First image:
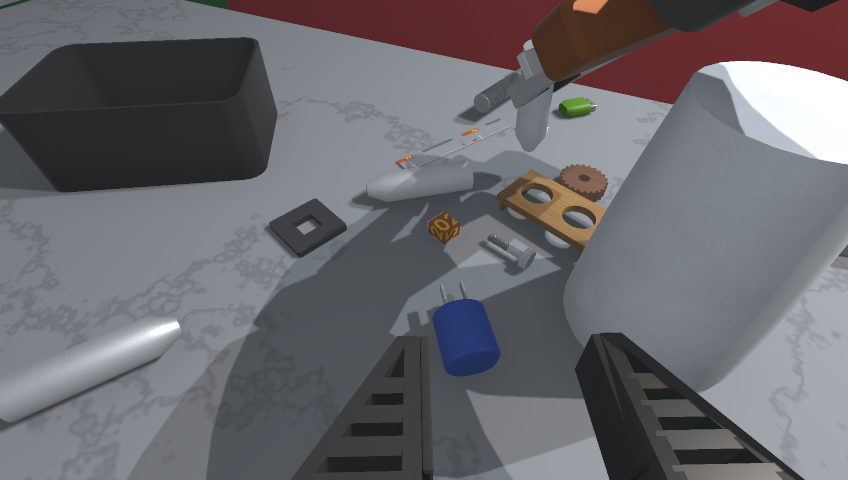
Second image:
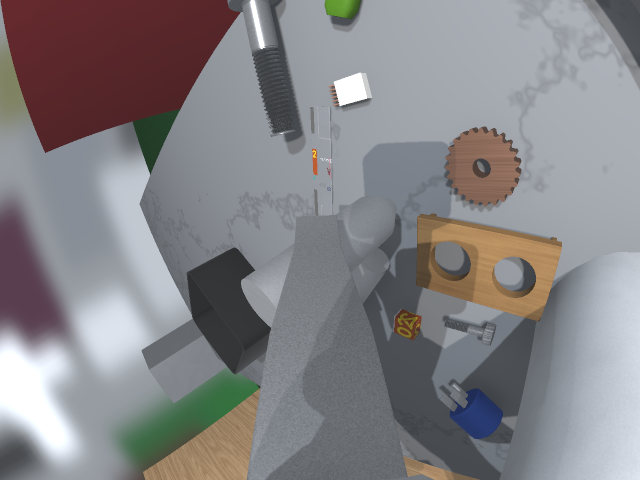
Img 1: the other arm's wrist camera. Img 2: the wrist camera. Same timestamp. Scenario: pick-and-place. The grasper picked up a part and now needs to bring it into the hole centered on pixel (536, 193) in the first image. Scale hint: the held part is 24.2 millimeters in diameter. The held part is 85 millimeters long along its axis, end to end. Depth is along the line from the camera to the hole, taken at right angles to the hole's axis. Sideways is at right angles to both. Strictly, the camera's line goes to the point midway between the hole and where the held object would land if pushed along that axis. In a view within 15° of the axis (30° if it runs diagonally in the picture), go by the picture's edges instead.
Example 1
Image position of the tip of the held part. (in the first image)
(528,148)
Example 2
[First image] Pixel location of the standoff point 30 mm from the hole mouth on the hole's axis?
(545,161)
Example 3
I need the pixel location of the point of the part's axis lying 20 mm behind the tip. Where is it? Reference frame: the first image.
(531,127)
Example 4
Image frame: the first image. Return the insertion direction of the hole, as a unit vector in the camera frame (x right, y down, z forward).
[-0.01, 0.68, 0.73]
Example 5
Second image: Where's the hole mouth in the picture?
(450,261)
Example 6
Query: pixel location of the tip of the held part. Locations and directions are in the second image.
(388,206)
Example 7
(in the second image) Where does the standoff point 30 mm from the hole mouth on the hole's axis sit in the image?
(428,291)
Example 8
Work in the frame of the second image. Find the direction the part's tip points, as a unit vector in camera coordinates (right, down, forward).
[0.67, -0.49, 0.55]
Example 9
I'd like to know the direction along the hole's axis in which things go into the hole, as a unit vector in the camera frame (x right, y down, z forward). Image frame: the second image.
[0.67, -0.41, 0.62]
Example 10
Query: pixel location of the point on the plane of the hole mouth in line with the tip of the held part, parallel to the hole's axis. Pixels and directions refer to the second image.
(397,200)
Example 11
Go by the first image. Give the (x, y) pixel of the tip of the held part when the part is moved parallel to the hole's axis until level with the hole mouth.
(526,158)
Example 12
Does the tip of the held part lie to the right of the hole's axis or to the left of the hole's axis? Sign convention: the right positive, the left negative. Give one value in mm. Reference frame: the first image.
-15
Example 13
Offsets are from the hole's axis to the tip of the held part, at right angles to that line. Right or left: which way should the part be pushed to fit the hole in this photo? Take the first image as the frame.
It should be pushed to the right.
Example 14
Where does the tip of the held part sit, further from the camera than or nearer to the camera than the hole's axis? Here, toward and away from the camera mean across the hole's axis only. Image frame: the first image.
Further
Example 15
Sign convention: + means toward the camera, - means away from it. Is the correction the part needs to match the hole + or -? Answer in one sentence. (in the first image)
The correction is +.
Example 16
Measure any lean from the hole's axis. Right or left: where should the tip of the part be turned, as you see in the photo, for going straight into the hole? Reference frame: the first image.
left
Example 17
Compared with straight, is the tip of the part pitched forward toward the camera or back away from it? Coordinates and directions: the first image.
The tip is pitched back away from the camera.
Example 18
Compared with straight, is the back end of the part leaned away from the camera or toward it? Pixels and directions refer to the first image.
Toward the camera
